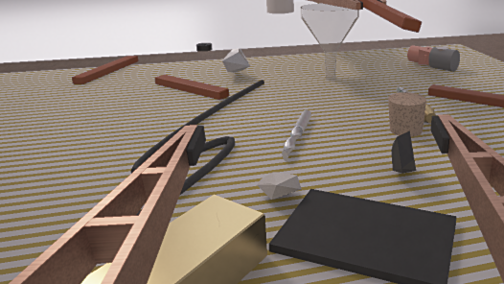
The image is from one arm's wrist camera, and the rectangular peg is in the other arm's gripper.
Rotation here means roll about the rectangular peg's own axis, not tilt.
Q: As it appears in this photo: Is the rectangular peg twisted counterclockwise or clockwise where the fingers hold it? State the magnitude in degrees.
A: clockwise, 15 degrees
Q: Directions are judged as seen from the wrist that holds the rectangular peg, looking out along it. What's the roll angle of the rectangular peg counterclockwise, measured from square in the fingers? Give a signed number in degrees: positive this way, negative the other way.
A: 15
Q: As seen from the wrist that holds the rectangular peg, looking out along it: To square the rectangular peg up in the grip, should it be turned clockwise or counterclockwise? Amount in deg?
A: clockwise, 15 degrees
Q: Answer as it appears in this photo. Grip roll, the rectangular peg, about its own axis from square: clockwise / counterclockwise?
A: clockwise
